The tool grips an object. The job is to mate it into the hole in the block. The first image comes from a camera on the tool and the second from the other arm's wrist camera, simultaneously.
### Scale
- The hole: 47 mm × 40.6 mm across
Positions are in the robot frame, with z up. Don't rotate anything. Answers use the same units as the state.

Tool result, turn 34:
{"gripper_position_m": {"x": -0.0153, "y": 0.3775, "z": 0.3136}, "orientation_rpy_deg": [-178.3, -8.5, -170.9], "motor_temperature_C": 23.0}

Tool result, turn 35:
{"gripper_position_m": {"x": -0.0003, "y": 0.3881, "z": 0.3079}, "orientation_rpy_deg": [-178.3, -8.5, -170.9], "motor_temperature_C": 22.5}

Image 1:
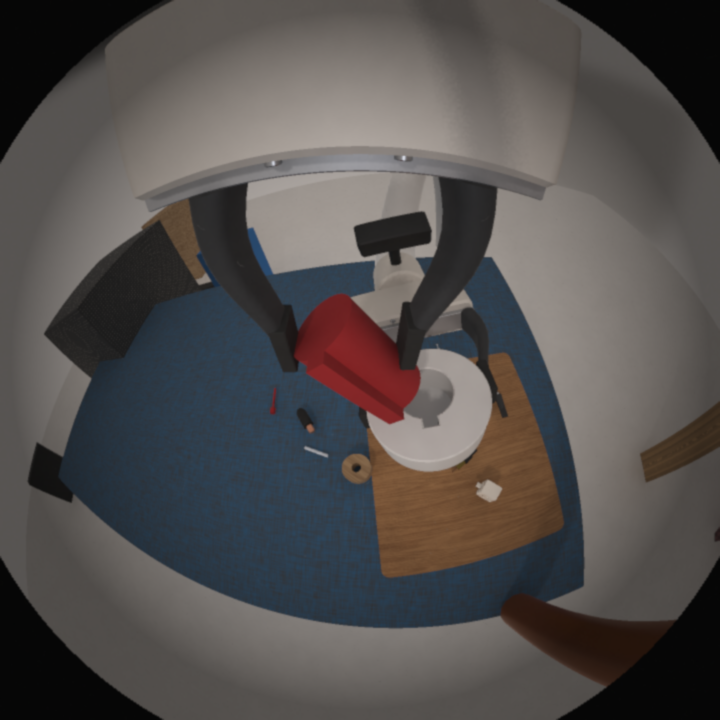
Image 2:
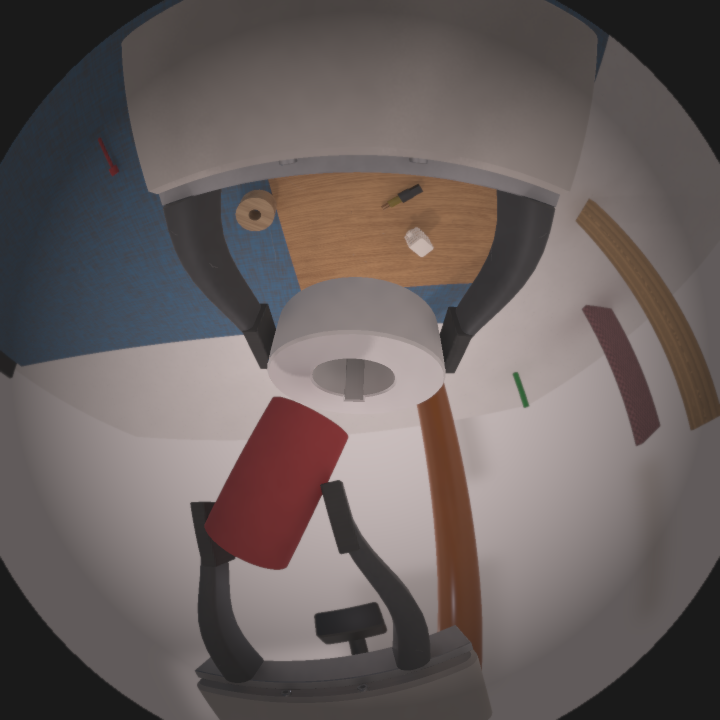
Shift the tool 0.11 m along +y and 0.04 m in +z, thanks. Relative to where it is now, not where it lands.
{"x": 0.0000, "y": 0.1100, "z": 0.0400}
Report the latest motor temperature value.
22.5 C
